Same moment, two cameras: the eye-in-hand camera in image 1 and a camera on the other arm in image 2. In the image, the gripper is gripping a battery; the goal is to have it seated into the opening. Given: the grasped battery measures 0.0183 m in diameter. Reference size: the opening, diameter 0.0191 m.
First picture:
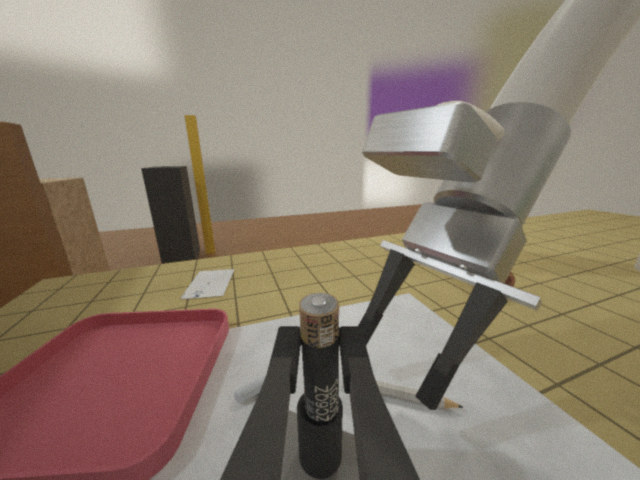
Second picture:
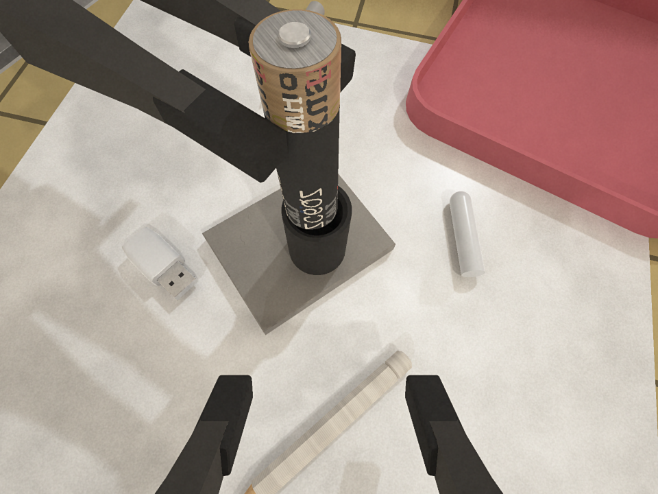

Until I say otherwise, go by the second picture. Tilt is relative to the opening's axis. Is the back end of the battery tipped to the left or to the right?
left
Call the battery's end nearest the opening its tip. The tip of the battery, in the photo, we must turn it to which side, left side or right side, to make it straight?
left
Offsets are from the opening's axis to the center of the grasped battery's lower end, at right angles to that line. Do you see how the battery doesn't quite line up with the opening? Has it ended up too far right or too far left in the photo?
It's ended up too far left.
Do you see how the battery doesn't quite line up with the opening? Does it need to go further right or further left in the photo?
It needs to go further right.
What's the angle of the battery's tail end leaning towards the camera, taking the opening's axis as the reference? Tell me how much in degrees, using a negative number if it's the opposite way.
-2
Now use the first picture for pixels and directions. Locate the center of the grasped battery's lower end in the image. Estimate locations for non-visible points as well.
(322, 405)
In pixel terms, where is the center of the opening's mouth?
(319, 406)
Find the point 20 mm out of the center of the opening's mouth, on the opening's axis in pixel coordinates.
(319, 377)
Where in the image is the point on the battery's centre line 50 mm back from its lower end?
(319, 329)
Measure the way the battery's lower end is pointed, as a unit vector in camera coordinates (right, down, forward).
[0.02, 0.94, 0.35]
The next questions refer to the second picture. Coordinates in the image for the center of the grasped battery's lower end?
(311, 206)
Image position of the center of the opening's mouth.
(316, 209)
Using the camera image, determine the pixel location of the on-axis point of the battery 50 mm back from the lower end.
(300, 97)
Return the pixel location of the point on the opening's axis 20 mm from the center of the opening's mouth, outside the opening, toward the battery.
(316, 179)
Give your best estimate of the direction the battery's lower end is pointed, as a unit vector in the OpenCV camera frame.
[0.01, 0.41, 0.91]
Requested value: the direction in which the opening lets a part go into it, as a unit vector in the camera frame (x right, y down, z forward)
[-0.02, 0.38, 0.93]
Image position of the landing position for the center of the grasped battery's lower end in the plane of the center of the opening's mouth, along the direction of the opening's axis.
(311, 210)
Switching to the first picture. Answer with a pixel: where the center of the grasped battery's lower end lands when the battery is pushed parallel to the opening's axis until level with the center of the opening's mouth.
(322, 408)
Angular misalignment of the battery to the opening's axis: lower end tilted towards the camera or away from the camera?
Away
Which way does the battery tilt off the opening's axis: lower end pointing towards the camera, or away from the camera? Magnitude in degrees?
Away, 3 deg
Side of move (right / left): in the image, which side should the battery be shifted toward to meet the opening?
Left
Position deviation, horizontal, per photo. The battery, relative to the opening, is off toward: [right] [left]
Right
